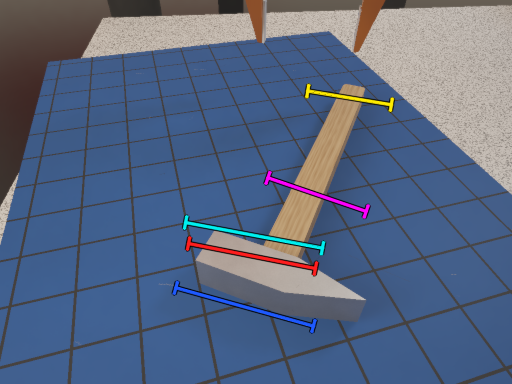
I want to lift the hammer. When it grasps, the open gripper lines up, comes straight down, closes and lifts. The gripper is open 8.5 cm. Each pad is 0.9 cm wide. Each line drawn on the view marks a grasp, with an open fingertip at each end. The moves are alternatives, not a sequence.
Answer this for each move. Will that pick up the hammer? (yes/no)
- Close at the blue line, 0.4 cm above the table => no
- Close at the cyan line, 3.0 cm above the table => no
